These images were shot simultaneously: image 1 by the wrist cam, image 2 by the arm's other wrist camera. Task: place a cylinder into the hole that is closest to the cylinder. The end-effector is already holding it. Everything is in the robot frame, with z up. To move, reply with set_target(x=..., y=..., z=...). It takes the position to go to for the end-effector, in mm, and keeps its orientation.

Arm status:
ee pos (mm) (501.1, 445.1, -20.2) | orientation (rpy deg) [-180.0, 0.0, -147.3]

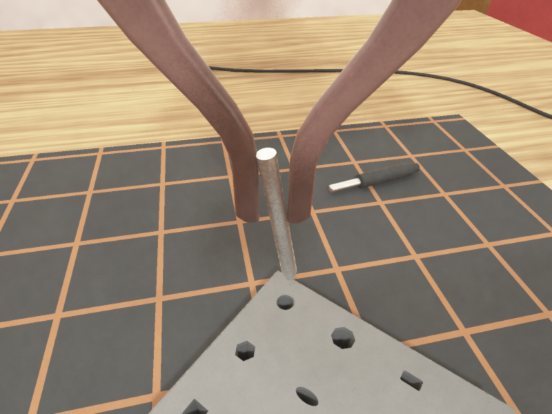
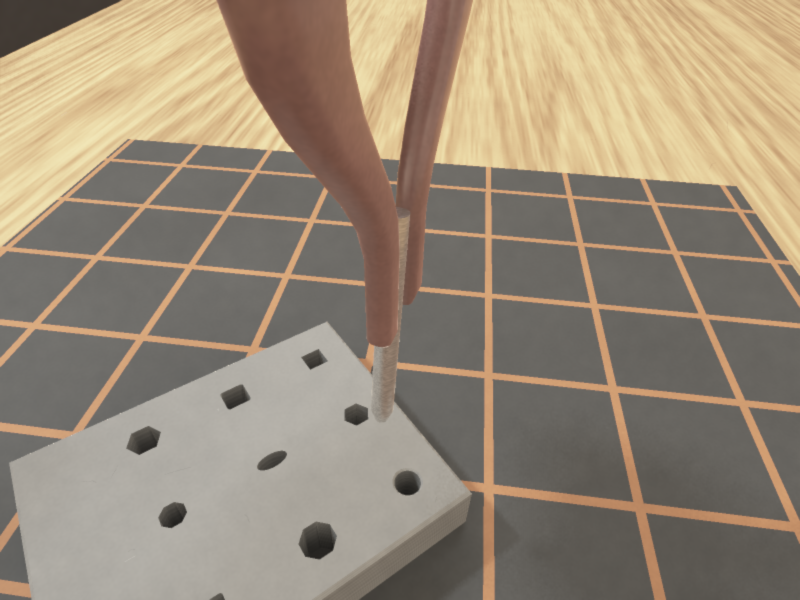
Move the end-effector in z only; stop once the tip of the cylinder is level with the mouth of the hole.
set_target(x=501.1, y=445.1, z=-42.1)
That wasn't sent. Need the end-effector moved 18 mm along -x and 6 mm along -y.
set_target(x=483.1, y=439.1, z=-20.2)
